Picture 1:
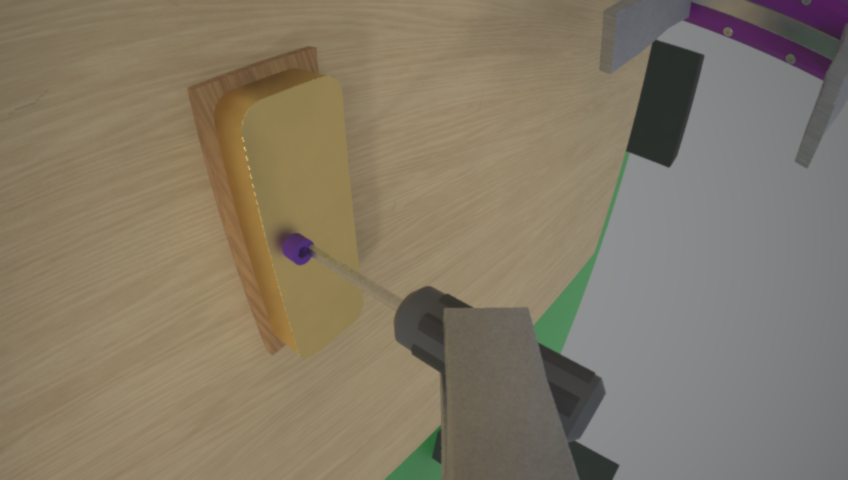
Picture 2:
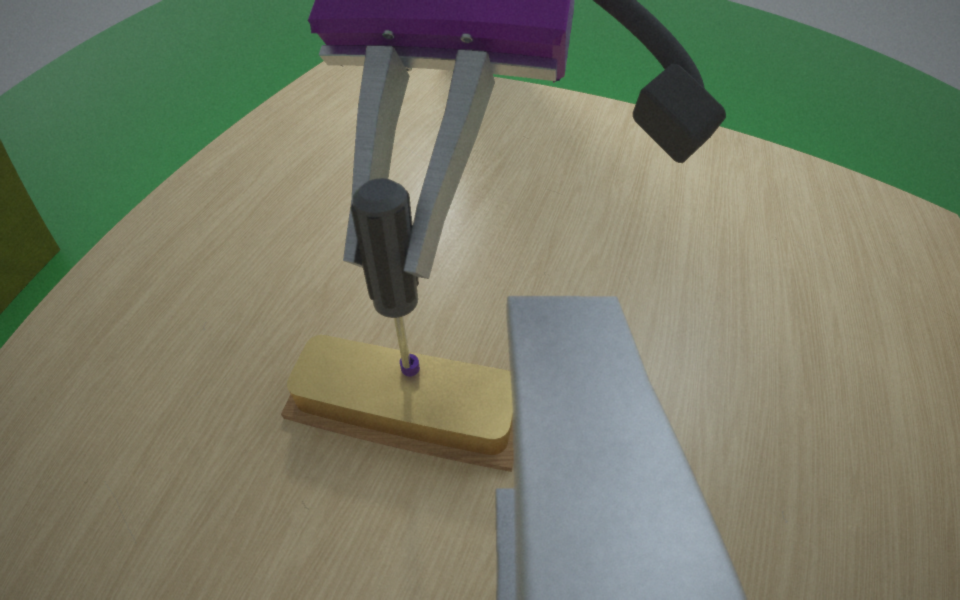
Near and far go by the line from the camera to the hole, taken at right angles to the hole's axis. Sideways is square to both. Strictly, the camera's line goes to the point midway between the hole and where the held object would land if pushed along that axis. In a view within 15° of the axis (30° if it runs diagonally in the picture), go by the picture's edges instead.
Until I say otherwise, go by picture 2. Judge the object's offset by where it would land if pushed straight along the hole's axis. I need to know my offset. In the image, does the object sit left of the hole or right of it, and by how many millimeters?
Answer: Left of it, 1.4 mm

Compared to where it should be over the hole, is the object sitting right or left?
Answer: left

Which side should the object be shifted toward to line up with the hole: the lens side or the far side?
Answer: the far side

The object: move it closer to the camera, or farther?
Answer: Farther

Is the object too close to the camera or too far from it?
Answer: Too close
